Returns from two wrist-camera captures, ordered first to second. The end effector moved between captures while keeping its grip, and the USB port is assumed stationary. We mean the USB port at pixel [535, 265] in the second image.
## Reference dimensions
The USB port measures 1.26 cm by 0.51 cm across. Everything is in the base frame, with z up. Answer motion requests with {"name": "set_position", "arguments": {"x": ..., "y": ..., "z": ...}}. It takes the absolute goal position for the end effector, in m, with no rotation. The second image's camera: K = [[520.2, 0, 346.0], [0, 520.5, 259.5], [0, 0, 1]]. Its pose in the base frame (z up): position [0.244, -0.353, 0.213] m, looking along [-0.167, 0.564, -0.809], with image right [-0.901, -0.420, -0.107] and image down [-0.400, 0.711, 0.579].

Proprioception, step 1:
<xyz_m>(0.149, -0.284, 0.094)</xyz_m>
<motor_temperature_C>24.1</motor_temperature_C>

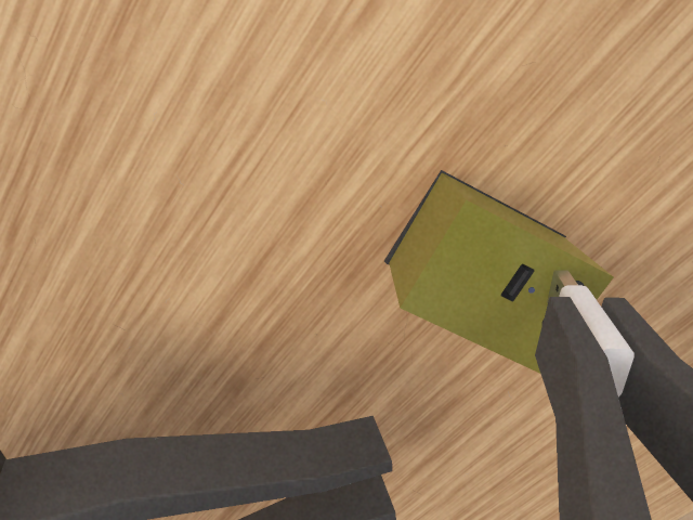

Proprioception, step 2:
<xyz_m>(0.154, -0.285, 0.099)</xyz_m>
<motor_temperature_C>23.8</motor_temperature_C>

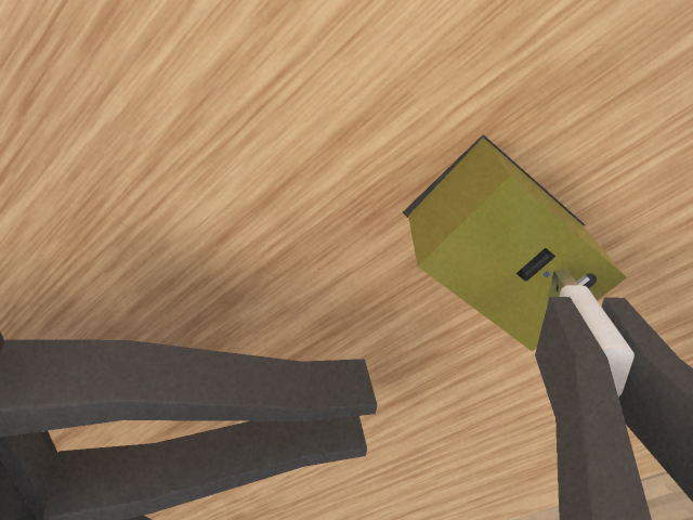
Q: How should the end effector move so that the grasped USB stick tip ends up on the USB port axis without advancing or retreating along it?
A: {"name": "set_position", "arguments": {"x": 0.160, "y": -0.286, "z": 0.099}}

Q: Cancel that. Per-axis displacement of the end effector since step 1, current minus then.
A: (0.005, -0.001, 0.005)
